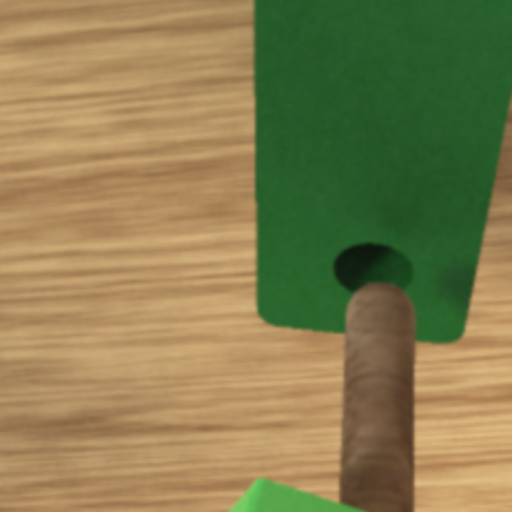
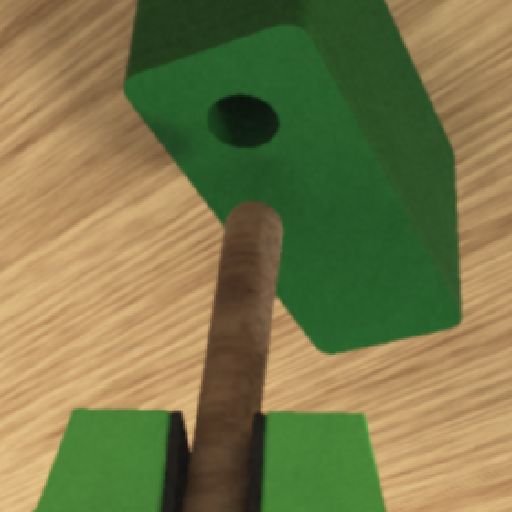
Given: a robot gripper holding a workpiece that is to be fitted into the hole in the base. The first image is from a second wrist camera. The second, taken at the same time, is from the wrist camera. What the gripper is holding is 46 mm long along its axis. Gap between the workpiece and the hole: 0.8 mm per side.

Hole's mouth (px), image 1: [373, 271]
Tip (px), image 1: [381, 290]
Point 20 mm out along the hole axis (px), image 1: [360, 435]
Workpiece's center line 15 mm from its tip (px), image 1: [378, 424]
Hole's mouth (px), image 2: [242, 122]
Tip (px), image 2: [256, 209]
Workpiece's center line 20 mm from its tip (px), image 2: [236, 356]
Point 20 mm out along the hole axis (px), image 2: [230, 263]
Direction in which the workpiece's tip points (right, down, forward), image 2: [0.08, -0.86, 0.50]
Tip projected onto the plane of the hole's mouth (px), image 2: [260, 159]
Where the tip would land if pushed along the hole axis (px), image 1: [385, 230]
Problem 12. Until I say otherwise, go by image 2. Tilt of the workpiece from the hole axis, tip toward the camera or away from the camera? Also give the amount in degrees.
0°
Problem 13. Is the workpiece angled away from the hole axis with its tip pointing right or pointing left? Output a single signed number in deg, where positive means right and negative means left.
+3
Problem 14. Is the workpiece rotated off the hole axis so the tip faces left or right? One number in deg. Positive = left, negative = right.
-3
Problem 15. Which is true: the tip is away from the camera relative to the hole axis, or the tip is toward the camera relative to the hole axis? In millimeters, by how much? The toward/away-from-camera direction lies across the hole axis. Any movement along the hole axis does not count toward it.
Away, 6 mm
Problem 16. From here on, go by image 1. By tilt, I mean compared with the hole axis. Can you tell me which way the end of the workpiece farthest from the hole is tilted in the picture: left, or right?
Right
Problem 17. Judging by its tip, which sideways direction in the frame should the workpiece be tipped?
Right
